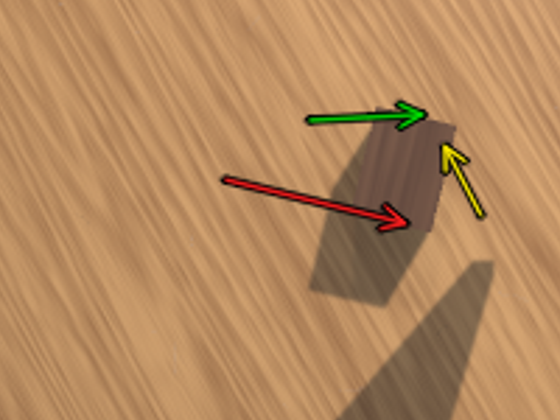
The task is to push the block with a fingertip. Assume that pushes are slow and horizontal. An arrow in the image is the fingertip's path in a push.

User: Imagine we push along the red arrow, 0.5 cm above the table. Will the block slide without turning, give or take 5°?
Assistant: No.
